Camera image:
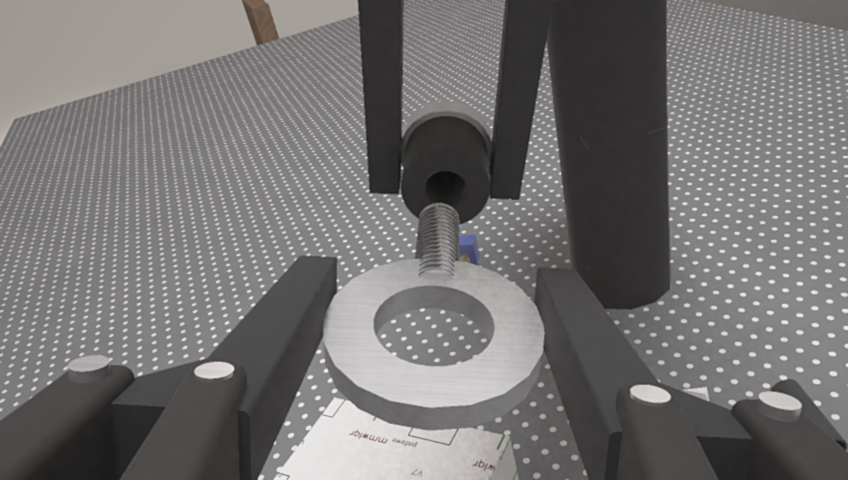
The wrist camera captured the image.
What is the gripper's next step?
Move the held eye bolt 1.3 mm to the right and 2.1 mm nearer to the camera. Then push it straight in.
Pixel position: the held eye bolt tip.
(439, 219)
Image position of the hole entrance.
(445, 189)
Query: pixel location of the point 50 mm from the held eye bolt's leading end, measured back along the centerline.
(431, 370)
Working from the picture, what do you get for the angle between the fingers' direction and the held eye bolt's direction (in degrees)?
20 degrees
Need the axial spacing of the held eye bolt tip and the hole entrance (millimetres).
10.7 mm
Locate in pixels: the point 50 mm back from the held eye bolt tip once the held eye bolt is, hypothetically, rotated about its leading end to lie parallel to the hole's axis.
(433, 367)
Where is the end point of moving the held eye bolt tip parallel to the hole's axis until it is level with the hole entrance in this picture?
(439, 197)
